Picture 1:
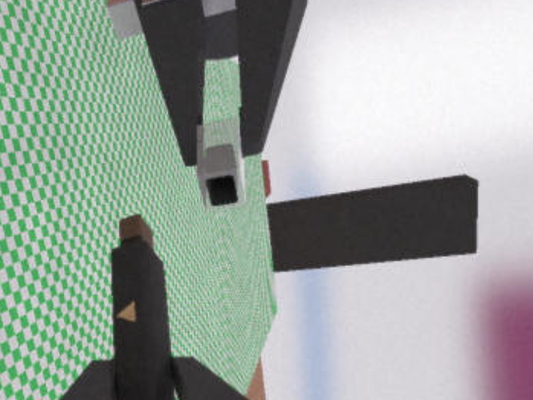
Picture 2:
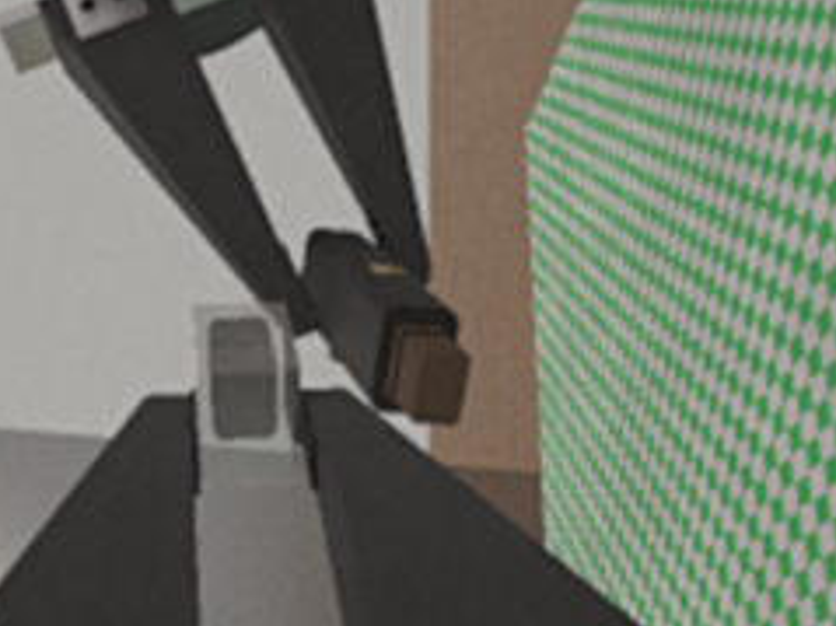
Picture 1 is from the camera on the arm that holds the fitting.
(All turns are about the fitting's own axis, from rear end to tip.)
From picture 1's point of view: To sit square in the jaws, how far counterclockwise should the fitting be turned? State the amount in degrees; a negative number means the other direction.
-27
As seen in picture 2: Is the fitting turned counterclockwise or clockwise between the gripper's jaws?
clockwise
